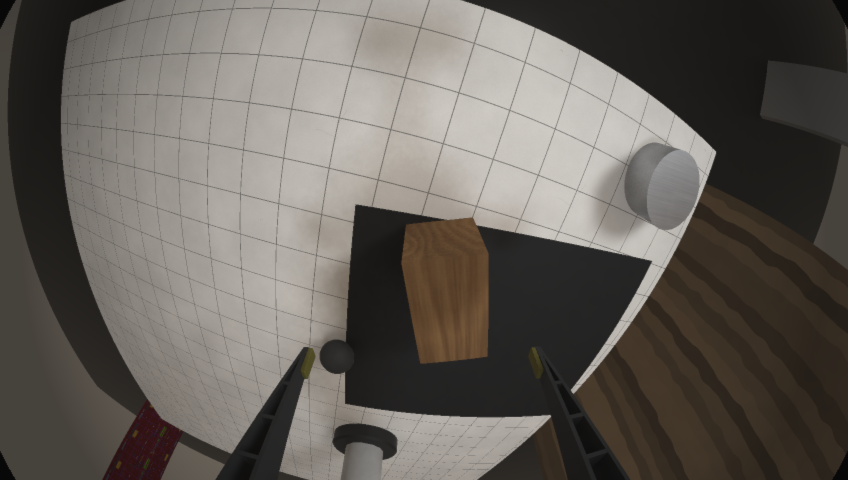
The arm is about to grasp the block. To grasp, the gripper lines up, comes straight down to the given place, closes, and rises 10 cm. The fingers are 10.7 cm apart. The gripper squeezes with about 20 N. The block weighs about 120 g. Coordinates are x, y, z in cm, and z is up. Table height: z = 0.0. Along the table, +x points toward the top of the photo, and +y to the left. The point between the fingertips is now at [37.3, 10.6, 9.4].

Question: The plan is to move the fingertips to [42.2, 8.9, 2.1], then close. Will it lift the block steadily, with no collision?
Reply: No.
